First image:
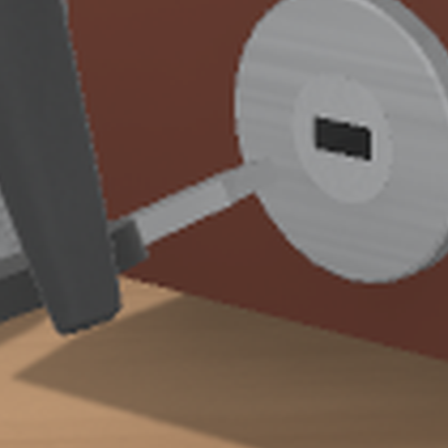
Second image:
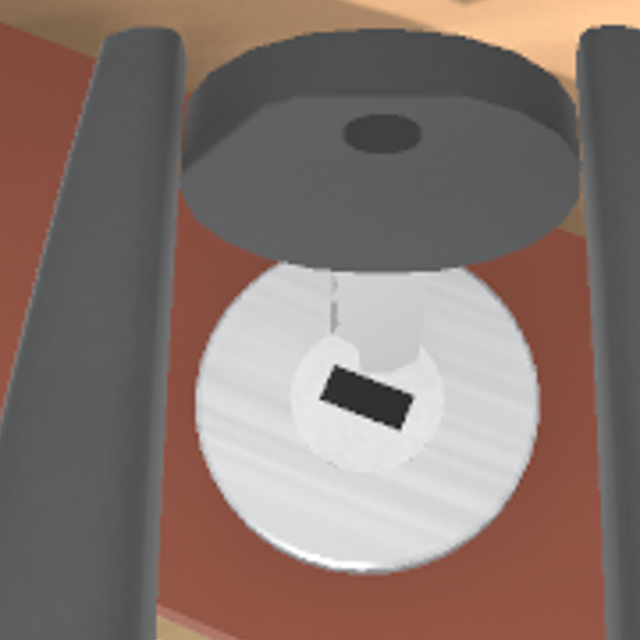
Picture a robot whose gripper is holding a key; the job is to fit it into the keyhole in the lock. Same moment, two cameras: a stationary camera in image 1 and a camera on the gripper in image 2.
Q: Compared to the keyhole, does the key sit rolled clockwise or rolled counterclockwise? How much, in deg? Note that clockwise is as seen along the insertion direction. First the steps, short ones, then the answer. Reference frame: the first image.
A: Across its tip, its midline runs from (262,158) to (272,182)
Matched to the keyhole, that would run from (266,158) to (268,182)
So it's rolled about 22° counterclockwise
So: counterclockwise, 22 deg
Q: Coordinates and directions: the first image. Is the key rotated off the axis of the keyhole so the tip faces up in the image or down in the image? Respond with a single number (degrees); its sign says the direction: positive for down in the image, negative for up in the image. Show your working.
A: Tip at (267,170)
30 mm back along its center line: (19,282)
If it were straight, that would be at (15,261)
The difference has a component of 21.8 px down in the image
At about 12.06 px/mm, that's 21.8 / 12.06 = 1.8 mm
Its back end leans asin(1.8 / 30) = 3° that way, so its tip points up in the image
So: -3
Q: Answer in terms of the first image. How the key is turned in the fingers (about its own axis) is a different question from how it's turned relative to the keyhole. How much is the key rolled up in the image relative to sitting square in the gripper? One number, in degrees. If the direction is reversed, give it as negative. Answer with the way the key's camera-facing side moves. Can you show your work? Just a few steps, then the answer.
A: Across its tip, its midline runs from (262,158) to (272,182)
Square in the fingers, that would run from (262,158) to (272,182)
So it's rolled about 0°
So: 0
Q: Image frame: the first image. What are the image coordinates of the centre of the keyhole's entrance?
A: (342,138)
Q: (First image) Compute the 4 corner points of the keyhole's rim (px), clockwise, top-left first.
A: (313,115), (370,127), (371,161), (315,148)
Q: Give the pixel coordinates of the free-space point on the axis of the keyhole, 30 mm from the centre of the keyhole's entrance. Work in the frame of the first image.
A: (100,225)
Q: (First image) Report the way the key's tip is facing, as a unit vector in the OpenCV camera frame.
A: [0.64, -0.30, 0.71]
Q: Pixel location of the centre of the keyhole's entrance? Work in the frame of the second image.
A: (367,397)
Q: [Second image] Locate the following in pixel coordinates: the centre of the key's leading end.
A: (374,359)
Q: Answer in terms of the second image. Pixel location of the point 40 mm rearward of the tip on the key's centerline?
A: (384,66)
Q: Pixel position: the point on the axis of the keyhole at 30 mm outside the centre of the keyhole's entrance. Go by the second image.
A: (362,267)
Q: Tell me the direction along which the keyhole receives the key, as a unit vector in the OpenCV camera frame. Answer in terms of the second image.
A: [0.01, 0.51, 0.86]
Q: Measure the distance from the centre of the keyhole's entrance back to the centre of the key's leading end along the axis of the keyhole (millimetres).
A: 9.3 mm
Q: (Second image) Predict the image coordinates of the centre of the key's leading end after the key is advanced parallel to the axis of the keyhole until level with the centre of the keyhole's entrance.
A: (374,392)
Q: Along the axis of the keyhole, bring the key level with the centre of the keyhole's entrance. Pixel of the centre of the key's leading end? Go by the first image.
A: (339,144)
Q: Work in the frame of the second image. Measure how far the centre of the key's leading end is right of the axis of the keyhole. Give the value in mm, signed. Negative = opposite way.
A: 0.6
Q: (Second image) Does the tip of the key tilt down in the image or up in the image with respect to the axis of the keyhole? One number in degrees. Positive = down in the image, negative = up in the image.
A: 3
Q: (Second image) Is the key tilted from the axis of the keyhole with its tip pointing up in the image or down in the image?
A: down
